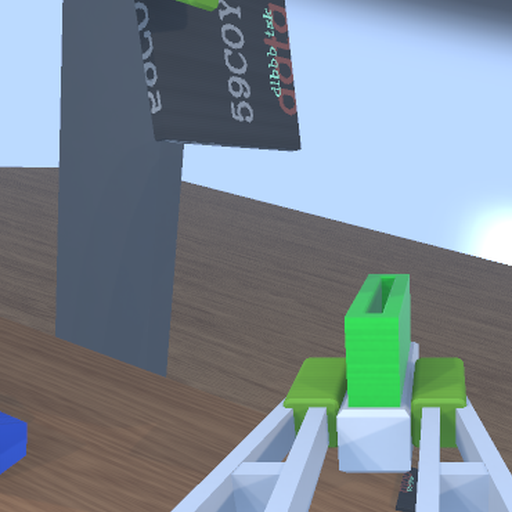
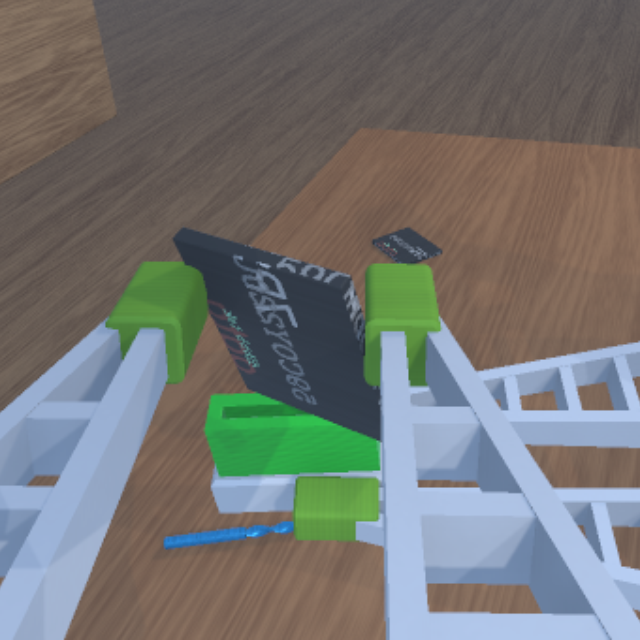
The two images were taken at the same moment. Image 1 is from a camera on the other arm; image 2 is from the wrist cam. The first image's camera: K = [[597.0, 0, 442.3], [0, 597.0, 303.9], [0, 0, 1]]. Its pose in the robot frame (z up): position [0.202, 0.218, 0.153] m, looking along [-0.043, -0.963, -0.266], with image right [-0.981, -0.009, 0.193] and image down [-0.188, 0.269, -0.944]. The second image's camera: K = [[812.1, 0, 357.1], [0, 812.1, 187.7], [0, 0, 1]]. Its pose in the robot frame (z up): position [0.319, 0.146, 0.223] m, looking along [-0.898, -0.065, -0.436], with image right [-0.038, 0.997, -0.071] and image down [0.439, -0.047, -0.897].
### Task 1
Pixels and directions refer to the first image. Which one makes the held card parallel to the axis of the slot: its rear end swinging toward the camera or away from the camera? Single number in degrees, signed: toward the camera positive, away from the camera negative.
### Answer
7
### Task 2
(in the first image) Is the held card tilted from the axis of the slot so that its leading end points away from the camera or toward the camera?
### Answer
toward
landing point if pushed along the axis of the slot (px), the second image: (337, 504)
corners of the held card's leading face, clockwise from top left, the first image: (155, 141), (165, 139), (301, 150), (291, 151)
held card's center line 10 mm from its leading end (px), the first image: (227, 72)
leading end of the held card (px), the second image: (320, 410)
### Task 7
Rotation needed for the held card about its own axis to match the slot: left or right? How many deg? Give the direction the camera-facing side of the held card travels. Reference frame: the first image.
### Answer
29° right
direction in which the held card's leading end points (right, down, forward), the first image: [0.08, 0.99, 0.15]
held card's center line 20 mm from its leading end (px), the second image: (283, 320)
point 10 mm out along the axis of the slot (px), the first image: (380, 231)
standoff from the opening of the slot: 23.3 mm
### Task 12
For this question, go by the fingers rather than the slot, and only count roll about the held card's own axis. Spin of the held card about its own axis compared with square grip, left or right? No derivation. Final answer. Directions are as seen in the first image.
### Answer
left
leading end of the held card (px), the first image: (236, 146)
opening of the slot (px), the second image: (290, 408)
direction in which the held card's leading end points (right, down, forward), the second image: [0.20, 0.73, 0.65]
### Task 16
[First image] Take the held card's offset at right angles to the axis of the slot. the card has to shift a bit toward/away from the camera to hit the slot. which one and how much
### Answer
away, 4.8 mm
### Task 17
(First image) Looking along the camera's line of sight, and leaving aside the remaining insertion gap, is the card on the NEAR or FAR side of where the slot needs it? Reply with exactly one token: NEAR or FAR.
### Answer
NEAR
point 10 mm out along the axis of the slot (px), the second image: (282, 371)
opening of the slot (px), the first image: (381, 292)
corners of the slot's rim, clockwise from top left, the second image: (222, 405), (360, 399), (360, 411), (220, 417)
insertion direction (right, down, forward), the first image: [0.00, 0.97, 0.26]
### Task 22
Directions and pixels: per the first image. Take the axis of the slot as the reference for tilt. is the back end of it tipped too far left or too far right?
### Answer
left
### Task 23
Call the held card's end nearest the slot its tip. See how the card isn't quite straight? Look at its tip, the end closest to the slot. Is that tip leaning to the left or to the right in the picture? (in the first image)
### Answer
Right
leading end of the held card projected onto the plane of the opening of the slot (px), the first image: (250, 306)
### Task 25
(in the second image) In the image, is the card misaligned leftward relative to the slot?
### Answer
No
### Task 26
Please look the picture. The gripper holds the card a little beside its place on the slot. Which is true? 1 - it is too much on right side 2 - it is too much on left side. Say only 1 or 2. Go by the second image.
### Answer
1
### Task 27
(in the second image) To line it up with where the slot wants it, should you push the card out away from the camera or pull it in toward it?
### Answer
Push out
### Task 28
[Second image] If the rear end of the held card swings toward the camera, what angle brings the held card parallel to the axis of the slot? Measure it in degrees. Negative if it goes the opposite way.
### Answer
-3
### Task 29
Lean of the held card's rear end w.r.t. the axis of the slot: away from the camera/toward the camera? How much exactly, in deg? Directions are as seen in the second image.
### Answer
3° toward
